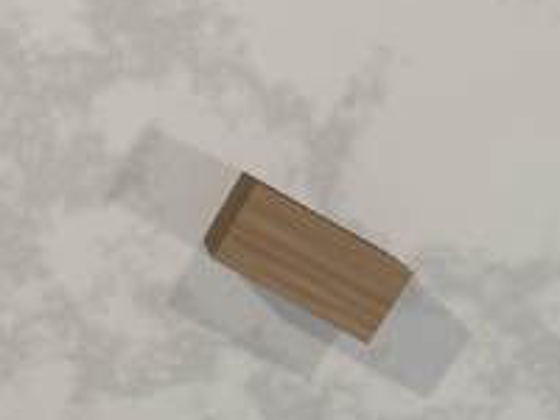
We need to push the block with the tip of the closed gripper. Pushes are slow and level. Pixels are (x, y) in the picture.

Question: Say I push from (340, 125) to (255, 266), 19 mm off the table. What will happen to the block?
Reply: It slides, and turns counterclockwise by about 55° (seen from above).
